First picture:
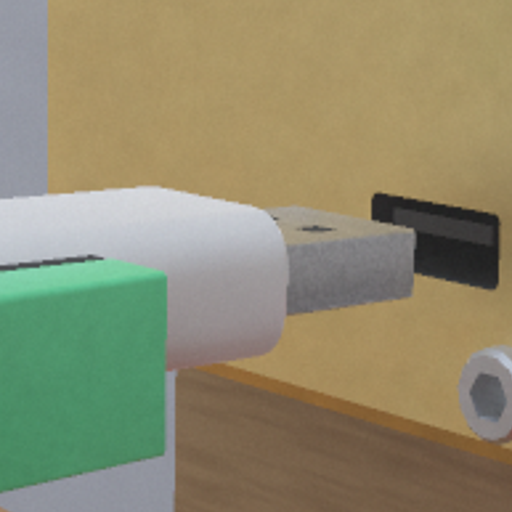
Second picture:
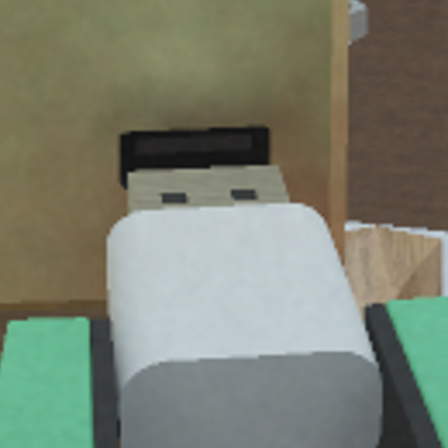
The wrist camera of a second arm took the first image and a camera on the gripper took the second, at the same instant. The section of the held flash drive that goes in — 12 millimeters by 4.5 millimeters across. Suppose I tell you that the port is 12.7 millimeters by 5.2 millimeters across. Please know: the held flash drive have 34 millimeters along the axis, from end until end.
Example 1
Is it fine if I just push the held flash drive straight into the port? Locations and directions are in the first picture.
Yes. It's lined up and straight, so push it straight in.
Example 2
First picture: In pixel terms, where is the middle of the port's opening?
(433, 240)
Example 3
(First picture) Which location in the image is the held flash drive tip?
(353, 250)
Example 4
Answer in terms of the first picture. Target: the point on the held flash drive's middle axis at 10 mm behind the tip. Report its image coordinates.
(234, 264)
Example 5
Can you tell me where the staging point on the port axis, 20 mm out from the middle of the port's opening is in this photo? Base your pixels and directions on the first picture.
(199, 269)
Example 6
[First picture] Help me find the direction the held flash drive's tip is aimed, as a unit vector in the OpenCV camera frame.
[0.72, -0.09, 0.69]
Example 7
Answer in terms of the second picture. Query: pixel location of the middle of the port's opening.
(194, 157)
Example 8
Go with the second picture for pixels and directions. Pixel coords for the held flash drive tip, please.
(203, 193)
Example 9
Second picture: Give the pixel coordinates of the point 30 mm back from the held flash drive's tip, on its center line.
(245, 388)
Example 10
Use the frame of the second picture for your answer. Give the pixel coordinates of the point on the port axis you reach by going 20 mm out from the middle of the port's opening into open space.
(217, 264)
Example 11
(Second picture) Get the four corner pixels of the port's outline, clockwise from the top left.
(117, 132), (270, 125), (270, 182), (119, 189)
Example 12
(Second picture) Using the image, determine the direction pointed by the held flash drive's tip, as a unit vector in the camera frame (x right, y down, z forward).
[-0.06, -0.25, 0.97]
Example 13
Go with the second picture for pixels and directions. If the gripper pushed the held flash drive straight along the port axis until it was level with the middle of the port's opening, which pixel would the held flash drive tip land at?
(195, 157)
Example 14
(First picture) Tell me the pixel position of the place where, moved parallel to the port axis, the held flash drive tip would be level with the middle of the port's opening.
(433, 240)
